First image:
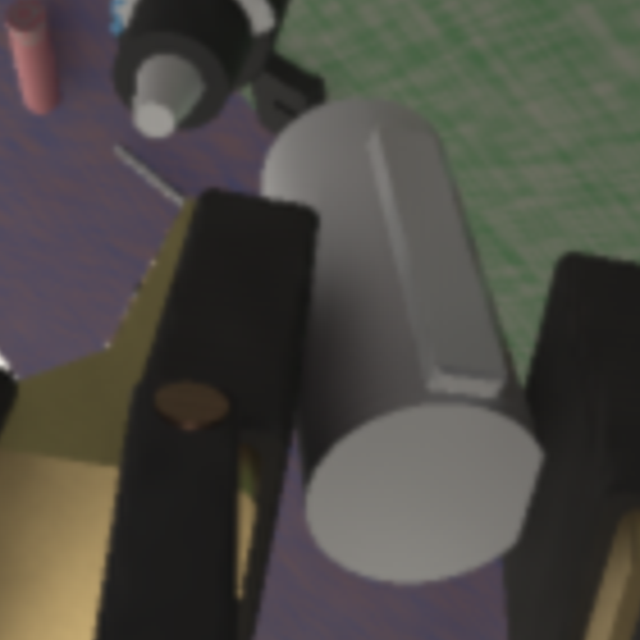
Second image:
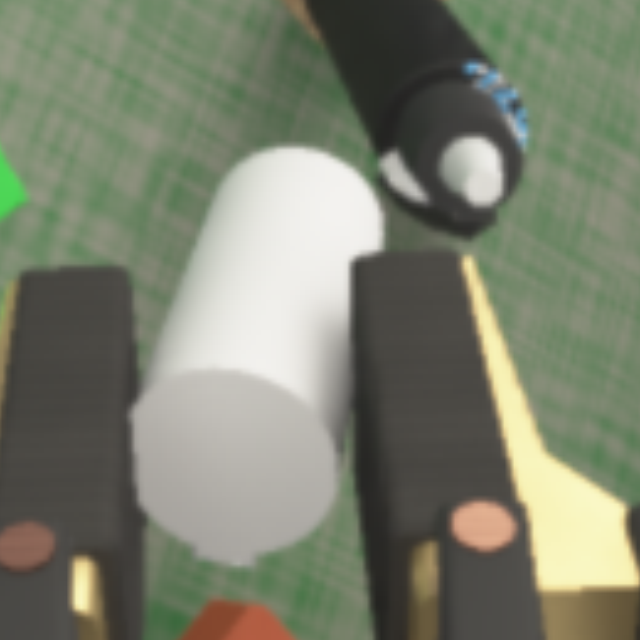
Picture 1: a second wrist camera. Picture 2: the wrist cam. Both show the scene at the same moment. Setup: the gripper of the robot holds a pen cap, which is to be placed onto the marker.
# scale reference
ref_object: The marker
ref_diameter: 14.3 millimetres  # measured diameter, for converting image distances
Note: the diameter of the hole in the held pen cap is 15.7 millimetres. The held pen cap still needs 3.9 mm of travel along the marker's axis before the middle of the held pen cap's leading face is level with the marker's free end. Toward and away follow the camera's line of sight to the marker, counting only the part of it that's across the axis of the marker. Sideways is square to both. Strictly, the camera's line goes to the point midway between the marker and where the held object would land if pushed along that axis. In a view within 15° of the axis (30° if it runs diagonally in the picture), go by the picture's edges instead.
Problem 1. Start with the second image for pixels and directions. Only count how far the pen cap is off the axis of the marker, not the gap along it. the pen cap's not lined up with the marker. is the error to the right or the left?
to the left

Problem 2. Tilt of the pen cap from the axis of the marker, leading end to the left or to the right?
right

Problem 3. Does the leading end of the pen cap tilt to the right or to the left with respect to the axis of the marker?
right
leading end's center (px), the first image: (356, 176)
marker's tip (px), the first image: (154, 120)
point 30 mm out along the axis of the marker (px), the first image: (75, 308)
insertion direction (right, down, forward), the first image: [0.10, -0.57, 0.82]
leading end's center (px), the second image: (296, 224)
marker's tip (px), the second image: (483, 187)
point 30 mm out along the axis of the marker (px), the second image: (550, 295)
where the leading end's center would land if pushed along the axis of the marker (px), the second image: (292, 212)
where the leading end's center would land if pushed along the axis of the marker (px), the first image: (361, 154)

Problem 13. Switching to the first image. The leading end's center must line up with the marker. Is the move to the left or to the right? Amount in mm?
left, 21.7 mm

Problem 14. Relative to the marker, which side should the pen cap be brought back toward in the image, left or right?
Left
